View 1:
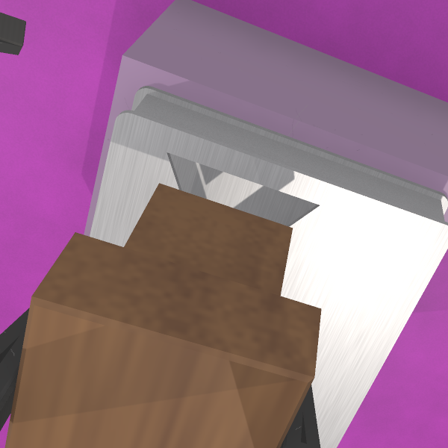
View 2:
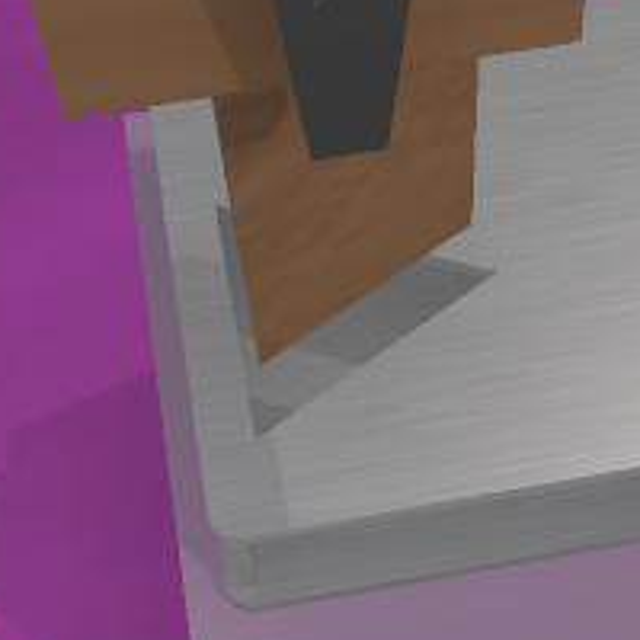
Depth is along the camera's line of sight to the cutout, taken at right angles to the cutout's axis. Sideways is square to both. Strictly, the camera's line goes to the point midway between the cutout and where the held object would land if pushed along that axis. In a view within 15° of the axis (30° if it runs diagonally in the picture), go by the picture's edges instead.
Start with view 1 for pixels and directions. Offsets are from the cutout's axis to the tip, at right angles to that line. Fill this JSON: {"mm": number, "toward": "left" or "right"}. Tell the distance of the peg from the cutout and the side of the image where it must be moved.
{"mm": 2.5, "toward": "right"}
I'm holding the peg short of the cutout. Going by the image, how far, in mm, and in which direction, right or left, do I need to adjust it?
2.5 mm, right
